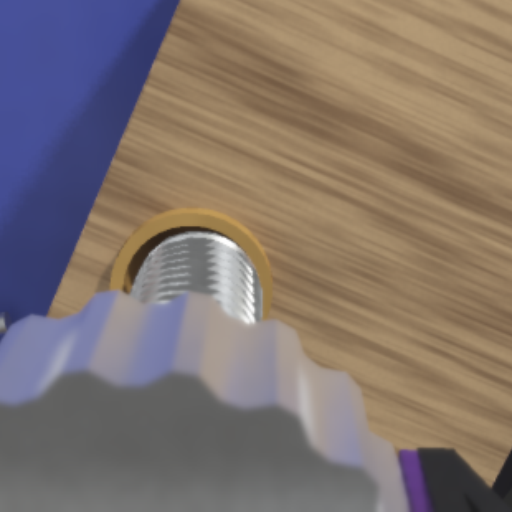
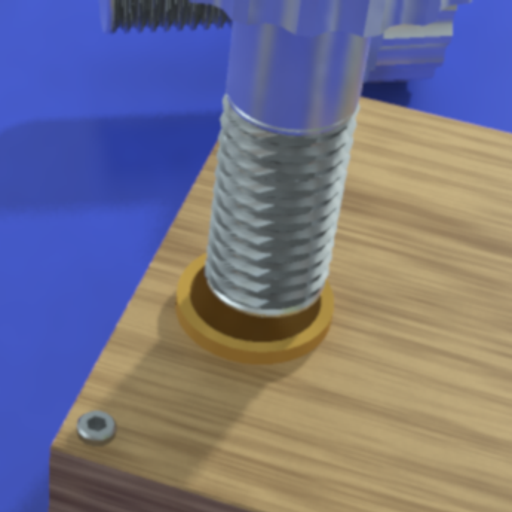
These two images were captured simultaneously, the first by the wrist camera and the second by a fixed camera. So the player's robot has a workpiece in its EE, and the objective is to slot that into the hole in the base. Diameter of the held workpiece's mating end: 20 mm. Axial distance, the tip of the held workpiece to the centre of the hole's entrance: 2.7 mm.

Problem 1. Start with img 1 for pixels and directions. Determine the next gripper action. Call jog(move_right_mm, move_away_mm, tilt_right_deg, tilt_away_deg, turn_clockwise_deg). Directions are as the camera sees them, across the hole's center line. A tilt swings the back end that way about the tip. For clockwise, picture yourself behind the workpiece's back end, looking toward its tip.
jog(-1.2, 1.5, 0, 0, 0)
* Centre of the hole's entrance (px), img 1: (191, 291)
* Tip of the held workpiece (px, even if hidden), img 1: (199, 290)
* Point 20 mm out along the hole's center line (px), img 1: (180, 343)
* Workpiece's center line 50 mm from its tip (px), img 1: (166, 461)
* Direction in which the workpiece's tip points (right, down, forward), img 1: [-0.01, -0.19, 0.98]
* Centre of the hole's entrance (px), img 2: (255, 296)
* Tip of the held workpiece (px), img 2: (264, 278)
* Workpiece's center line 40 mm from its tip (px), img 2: (295, 72)
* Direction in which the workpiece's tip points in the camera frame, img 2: [-0.01, 0.67, 0.74]
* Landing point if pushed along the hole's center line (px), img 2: (263, 290)
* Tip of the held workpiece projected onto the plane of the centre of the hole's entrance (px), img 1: (200, 283)
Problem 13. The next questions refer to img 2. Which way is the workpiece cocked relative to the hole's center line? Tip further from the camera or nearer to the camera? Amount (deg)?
0 deg
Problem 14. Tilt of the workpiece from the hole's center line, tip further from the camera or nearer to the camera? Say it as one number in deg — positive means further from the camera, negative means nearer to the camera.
0
